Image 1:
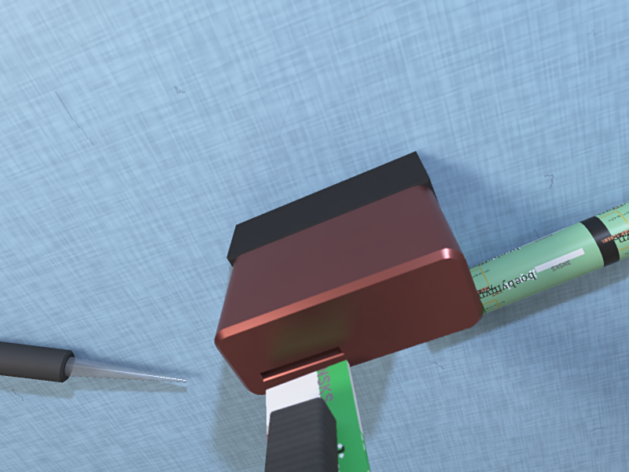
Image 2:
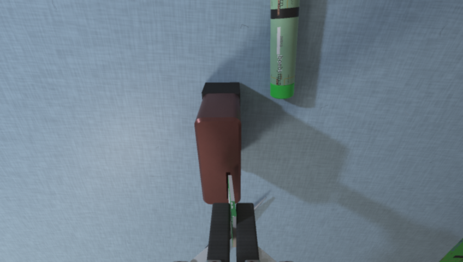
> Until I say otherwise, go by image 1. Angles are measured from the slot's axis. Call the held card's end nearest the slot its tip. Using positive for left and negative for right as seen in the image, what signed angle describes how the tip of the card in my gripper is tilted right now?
5°

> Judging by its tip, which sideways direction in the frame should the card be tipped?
Right

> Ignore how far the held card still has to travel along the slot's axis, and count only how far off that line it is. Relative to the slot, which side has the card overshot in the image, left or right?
Right

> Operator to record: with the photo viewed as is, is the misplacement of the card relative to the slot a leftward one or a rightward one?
Rightward

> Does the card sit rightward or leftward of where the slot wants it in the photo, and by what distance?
Rightward, 2 mm

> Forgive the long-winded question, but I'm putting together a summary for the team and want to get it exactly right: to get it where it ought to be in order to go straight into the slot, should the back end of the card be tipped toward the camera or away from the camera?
Toward

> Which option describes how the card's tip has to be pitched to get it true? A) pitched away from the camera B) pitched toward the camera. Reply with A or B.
A
